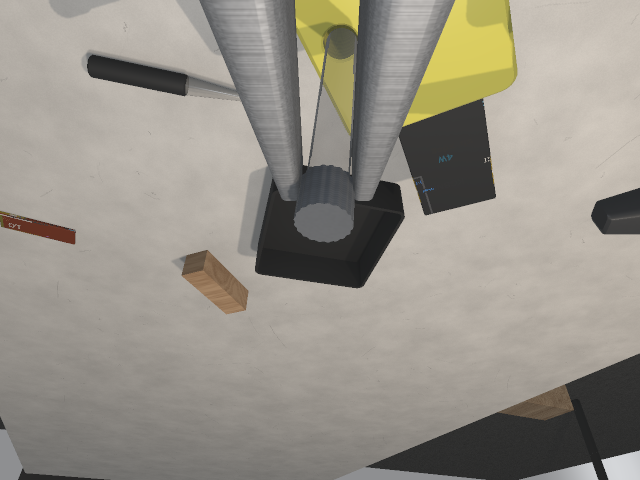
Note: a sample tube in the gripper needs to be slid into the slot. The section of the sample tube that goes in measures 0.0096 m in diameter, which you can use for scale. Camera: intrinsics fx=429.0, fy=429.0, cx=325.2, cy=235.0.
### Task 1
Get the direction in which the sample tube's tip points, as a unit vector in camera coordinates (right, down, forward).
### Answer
[0.07, -0.77, 0.63]

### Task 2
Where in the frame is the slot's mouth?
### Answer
[340, 43]

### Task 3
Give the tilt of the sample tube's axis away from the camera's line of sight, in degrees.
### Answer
27 degrees

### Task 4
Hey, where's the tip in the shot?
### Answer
[341, 42]

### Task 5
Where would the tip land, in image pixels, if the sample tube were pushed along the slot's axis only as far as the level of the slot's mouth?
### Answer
[341, 33]

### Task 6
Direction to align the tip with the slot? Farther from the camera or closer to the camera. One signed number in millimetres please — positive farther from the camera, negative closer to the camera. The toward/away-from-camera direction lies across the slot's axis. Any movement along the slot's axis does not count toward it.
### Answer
3

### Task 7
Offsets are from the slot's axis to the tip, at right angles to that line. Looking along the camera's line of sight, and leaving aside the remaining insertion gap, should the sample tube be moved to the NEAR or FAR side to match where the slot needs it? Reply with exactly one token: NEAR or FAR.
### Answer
FAR

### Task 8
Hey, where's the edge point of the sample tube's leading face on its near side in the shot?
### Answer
[341, 28]

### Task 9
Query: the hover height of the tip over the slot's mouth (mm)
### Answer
6 mm

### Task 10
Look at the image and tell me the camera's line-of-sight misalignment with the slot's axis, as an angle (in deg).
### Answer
27 degrees

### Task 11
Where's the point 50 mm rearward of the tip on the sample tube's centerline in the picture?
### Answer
[331, 145]
